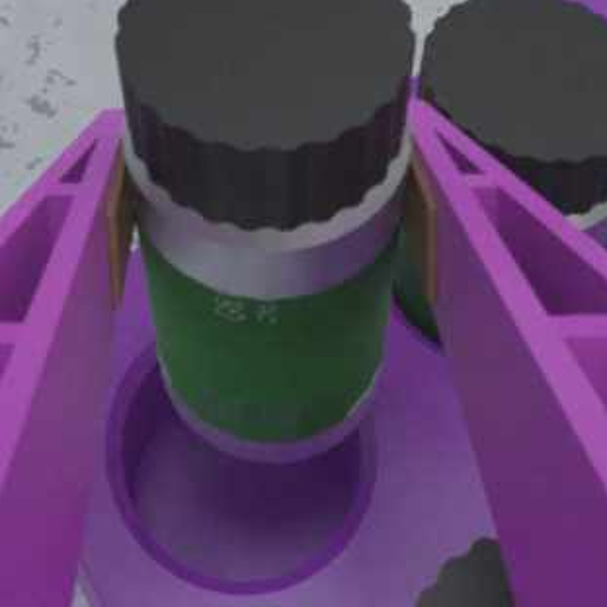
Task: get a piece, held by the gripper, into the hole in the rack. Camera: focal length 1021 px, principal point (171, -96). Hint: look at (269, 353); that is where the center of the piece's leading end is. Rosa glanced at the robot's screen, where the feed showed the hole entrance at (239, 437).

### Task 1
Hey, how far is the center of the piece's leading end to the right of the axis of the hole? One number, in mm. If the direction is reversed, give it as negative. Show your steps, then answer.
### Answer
Lower end at (269, 353), hole at (239, 437)
Gap along the axis ≈ 10.1 mm
Pushed straight in, it lands at (269, 387)
Its miss has a component of 32.2 px to the right
Scale that way ≈ 7.42 px/mm
Offset = 32.2 / 7.42 = 4.3 mm
Answer: +4.3

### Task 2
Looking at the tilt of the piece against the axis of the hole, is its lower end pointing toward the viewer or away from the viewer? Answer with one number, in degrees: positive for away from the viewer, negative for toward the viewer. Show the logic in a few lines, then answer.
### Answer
If it were straight, the piece would be seen about 25° from end-on
It's seen about 25° from end-on
Its top leans 25 - 25 = 0°
Answer: 0

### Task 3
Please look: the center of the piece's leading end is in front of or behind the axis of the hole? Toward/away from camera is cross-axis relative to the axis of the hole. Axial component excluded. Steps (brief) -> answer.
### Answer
Lower end at (269, 353), hole at (239, 437)
Gap along the axis ≈ 10.1 mm
Pushed straight in, it lands at (269, 387)
Its miss has a component of 49.6 px away from the viewer
Scale that way ≈ 7.64 px/mm
Offset = 49.6 / 7.64 = 6.5 mm
Answer: behind

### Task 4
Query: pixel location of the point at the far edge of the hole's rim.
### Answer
(236, 321)

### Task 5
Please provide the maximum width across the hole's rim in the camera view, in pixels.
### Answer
255

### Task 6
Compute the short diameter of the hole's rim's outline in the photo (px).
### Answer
241

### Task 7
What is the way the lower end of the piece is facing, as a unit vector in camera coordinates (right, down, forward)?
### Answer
[0.07, 0.75, 0.65]

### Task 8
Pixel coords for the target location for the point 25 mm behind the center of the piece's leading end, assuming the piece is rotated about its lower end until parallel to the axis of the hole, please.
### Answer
(267, 251)

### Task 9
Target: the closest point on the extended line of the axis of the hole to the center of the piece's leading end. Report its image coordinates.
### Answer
(237, 404)
